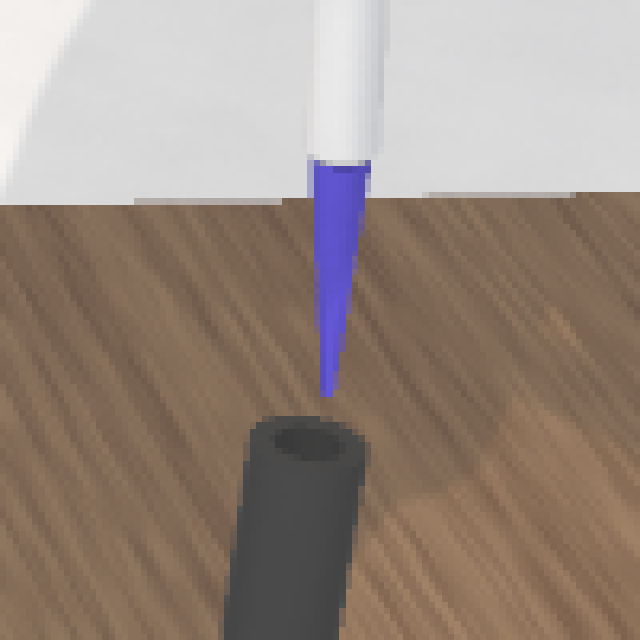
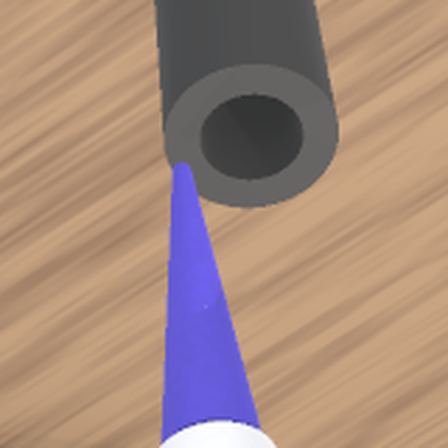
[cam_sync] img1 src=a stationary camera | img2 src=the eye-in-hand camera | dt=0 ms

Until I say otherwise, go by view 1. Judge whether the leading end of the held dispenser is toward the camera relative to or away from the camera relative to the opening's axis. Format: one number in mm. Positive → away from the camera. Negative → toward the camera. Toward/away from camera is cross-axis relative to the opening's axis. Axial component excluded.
5.4
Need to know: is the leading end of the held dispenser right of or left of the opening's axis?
Right
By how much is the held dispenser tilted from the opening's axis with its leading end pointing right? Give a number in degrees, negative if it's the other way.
5
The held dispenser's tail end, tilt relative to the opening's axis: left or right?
Left
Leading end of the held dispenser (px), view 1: (327, 394)
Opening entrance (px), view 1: (308, 443)
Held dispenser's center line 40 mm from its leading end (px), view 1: (346, 57)
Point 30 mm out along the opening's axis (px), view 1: (345, 195)
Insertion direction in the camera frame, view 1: [-0.09, 0.83, 0.55]
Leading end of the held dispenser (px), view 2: (181, 169)
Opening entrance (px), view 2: (251, 137)
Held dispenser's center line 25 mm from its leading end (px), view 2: (208, 413)
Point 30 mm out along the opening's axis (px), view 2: (285, 398)
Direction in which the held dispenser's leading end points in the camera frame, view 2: [-0.19, -0.62, 0.76]
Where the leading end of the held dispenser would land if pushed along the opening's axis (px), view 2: (179, 142)
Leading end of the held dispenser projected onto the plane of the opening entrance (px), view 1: (323, 423)
